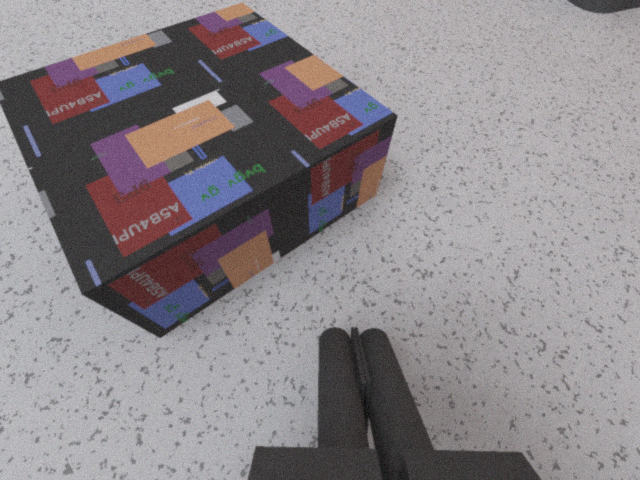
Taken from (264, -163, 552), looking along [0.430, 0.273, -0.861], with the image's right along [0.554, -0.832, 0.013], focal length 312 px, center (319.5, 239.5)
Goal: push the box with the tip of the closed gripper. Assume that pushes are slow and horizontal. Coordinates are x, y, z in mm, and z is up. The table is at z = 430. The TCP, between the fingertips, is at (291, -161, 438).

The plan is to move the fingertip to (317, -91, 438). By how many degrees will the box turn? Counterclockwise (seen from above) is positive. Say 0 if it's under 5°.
0
